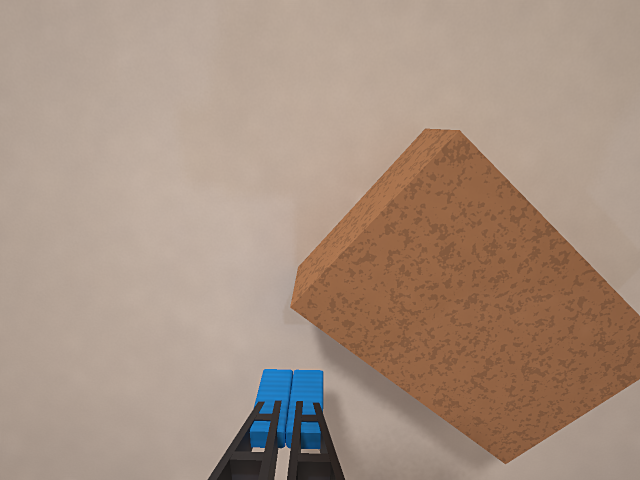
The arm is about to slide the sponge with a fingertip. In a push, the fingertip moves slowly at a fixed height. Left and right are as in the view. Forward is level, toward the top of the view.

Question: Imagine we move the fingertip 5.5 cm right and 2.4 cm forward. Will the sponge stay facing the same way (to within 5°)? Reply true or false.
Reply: true
